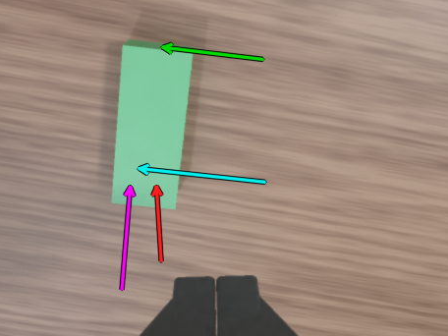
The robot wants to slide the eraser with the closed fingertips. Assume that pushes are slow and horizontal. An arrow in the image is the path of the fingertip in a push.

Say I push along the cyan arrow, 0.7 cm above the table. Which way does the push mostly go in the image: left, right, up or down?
left

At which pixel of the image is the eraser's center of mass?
[152, 125]

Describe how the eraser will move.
It slides, and turns clockwise by about 40° (seen from above).
